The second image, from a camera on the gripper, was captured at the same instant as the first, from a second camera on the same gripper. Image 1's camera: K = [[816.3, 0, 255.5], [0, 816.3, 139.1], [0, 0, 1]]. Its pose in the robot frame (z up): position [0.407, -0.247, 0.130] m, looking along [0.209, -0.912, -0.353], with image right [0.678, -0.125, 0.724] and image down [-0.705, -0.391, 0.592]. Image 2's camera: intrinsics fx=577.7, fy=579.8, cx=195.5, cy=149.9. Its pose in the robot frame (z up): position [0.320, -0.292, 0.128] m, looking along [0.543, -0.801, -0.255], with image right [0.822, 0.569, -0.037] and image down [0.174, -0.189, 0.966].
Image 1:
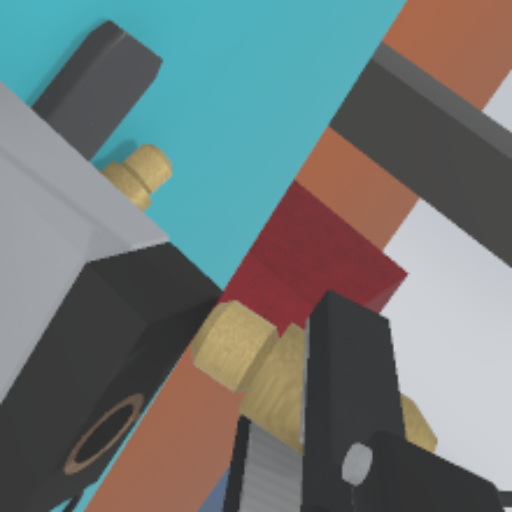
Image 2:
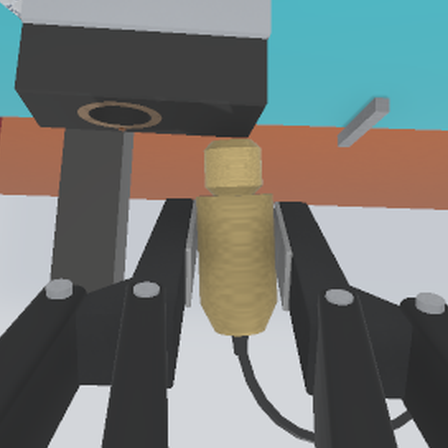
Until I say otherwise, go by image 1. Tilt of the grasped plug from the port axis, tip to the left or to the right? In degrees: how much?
left, 10°

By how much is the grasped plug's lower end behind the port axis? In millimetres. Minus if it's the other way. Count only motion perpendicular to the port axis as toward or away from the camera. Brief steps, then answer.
Image 1: tip at [206, 326], port at [105, 433]
Image 2: tip at [231, 140], port at [120, 116]
Let g be the gap along the axis, d the offset away from image 1's camera, and s the offset to the right in image 1
s ≈ 27.9 mm
In image 1 it looks -0.8 mm out along the axis: 0.97 g + 0.25 d - 0.02 s = -0.8
In image 2 it looks 29.1 mm across the axis (right is positive): -0.51 d + 0.86 s = 29.1
Solving: g = 2.3 mm, d = -10.0 mm
Answer: -10.0

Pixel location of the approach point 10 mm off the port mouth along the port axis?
[139, 470]

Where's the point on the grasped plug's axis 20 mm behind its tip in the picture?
[292, 383]

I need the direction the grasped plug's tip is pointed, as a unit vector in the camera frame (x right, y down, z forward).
[-0.84, -0.50, 0.21]

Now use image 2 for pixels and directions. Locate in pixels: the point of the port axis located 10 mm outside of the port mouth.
[117, 155]

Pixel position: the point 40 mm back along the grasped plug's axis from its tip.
[238, 298]

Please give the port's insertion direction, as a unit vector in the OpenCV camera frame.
[0.04, -0.97, 0.25]

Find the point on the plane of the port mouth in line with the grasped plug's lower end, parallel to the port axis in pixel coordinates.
[232, 131]

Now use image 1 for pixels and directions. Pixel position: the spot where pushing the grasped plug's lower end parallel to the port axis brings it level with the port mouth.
[197, 318]

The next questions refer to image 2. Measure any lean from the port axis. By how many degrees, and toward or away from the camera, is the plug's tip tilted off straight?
11 degrees, toward the camera.

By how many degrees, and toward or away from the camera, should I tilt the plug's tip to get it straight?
11 degrees, away from the camera.
